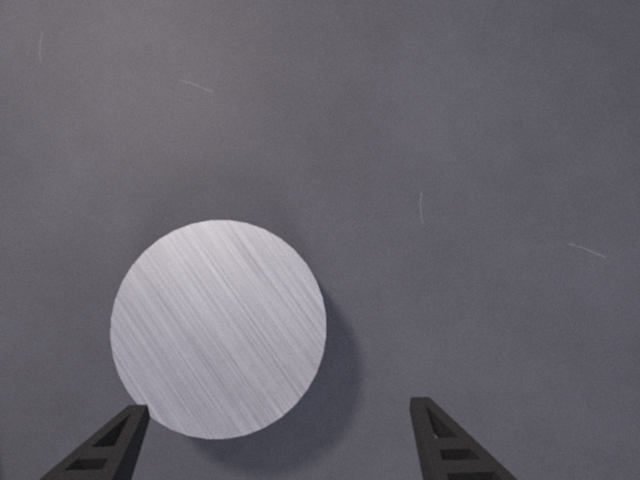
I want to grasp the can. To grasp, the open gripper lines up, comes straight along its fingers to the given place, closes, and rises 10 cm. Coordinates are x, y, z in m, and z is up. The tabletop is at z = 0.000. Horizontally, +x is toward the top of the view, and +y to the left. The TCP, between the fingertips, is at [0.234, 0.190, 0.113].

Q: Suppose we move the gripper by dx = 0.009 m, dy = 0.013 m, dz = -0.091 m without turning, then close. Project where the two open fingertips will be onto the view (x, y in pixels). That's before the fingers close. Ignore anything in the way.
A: [194, 337] and [337, 333]

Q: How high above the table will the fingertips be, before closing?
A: 0.022 m

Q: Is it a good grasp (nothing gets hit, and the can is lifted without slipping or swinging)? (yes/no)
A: no

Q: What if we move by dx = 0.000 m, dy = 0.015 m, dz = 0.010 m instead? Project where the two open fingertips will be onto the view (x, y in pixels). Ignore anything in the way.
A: [60, 422] and [347, 414]

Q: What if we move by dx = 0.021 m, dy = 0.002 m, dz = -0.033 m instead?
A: [182, 314] and [380, 309]
